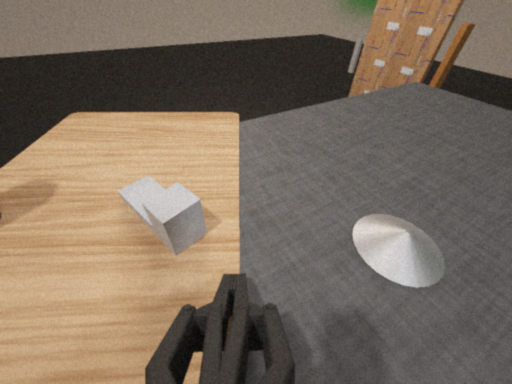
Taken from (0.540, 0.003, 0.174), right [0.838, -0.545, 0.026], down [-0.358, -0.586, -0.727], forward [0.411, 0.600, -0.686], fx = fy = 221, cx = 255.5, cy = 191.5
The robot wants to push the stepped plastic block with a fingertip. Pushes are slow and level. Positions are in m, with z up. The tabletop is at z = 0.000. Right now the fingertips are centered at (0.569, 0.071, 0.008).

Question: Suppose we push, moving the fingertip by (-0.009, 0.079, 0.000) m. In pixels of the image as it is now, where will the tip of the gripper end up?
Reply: (186, 221)

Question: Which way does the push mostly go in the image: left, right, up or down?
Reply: up

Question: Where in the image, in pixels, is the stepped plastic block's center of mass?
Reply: (165, 211)

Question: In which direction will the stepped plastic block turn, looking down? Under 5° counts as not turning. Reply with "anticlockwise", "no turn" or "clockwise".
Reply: anticlockwise
